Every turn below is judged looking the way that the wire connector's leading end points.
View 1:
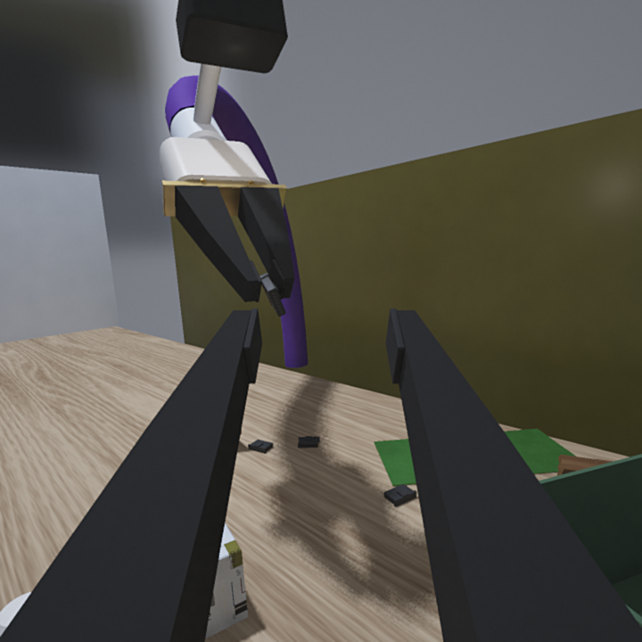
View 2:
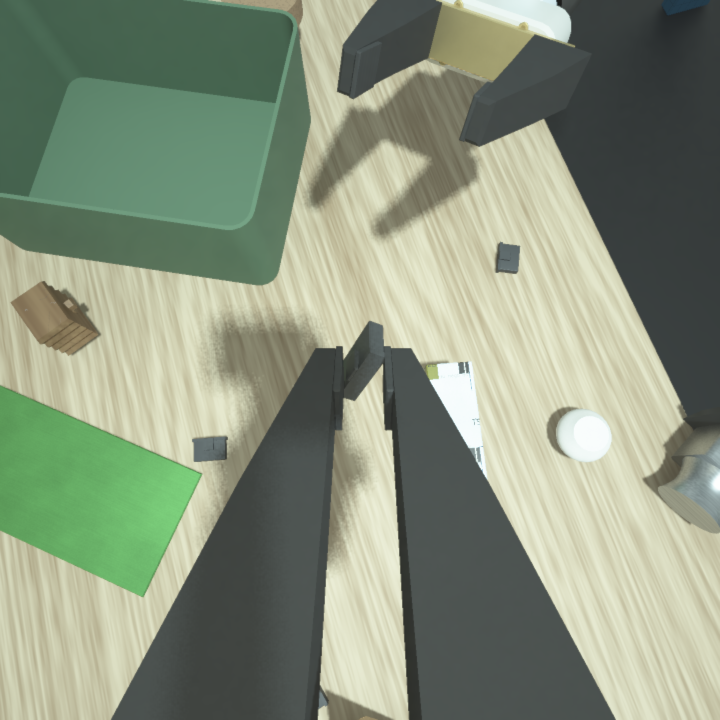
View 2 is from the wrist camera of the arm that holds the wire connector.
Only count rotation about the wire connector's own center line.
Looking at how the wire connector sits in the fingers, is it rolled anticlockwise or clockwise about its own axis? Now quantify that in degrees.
26 degrees clockwise
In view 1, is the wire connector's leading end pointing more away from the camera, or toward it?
toward
